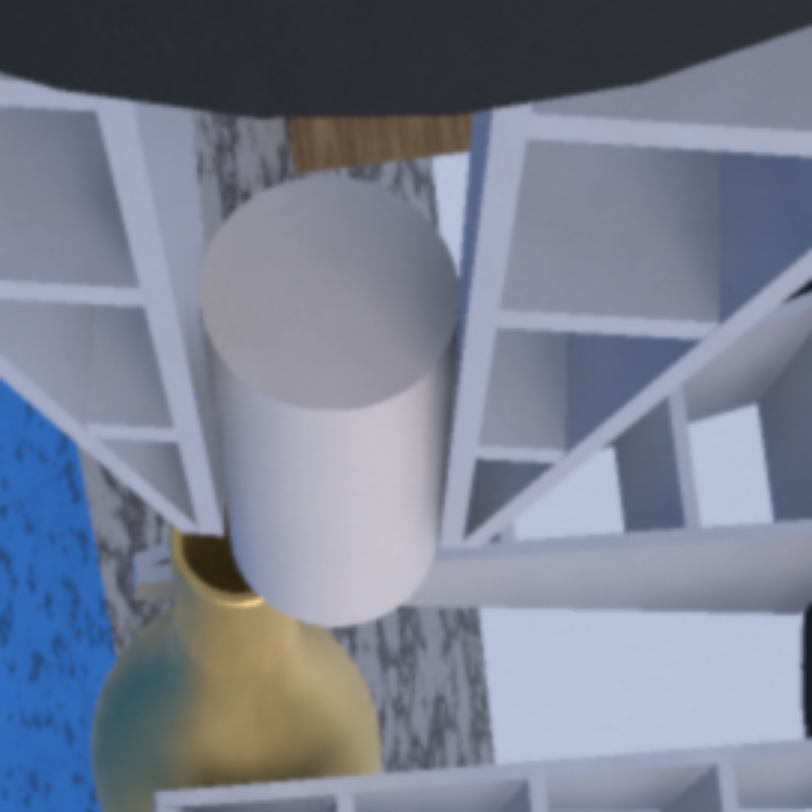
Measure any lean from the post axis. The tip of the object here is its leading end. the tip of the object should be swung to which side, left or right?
left
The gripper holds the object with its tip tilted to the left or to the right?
The tip is tilted to the right.
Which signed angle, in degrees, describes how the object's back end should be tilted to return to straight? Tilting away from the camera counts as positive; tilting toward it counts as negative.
-3°
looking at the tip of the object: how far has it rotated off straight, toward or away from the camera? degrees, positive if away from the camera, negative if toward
-3°
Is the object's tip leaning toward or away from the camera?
It's leaning toward the camera.
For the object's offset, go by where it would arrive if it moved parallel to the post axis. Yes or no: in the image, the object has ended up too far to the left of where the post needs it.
No
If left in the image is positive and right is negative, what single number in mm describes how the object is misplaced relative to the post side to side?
-7.4 mm
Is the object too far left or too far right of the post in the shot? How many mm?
Right, 7.4 mm
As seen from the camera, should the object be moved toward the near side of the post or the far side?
far
